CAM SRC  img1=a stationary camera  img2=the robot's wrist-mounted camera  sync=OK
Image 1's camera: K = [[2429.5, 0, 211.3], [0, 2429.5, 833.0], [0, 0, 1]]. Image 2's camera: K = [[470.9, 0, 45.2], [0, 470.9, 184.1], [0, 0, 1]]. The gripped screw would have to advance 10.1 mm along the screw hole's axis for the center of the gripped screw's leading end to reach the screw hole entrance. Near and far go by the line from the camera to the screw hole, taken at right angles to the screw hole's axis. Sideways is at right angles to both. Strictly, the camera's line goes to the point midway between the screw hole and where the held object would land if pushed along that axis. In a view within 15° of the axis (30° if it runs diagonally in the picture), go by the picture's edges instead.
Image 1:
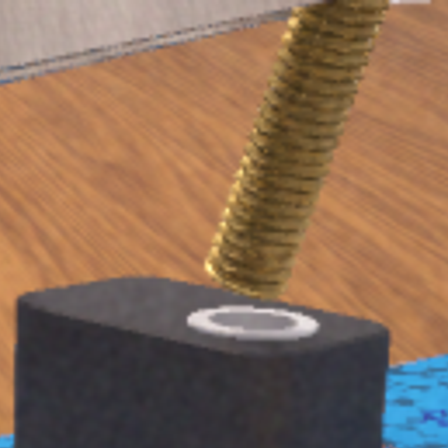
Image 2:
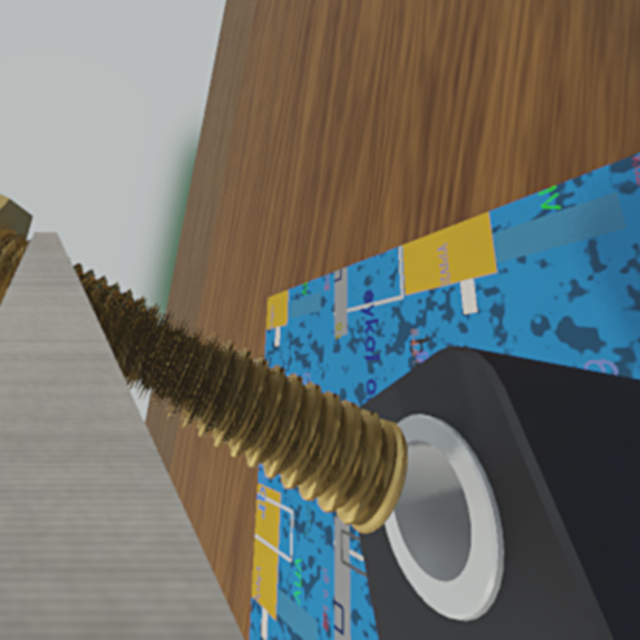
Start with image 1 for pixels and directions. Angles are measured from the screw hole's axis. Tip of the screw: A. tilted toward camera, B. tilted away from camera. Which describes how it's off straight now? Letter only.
B

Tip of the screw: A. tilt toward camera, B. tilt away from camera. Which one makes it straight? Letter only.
A

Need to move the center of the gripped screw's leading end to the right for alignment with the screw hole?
yes

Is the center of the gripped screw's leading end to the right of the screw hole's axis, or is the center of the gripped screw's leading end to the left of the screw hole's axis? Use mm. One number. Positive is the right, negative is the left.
-2.6

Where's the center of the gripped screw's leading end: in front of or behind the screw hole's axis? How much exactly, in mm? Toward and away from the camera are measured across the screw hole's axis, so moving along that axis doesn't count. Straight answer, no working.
in front, 5.0 mm

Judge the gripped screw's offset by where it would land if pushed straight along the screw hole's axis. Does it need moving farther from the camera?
Yes.

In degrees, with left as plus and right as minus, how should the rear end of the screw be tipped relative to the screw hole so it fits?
+16°
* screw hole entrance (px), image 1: [253, 320]
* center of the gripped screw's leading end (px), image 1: [244, 280]
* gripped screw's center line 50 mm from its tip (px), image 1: [317, 73]
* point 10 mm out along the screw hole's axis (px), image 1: [255, 277]
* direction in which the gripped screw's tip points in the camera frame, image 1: [-0.31, 0.77, 0.56]
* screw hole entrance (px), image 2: [426, 506]
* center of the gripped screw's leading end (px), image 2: [379, 477]
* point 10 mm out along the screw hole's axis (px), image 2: [366, 491]
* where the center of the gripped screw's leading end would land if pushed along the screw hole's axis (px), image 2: [443, 492]
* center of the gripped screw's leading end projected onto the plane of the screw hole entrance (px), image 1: [241, 324]

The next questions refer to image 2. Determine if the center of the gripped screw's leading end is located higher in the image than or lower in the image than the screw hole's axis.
higher

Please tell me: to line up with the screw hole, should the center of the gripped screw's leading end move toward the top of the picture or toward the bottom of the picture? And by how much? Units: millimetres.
down, 2.7 mm

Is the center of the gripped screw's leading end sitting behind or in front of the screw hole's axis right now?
in front

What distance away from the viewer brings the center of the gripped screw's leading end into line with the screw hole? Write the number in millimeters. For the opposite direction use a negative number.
+5.0
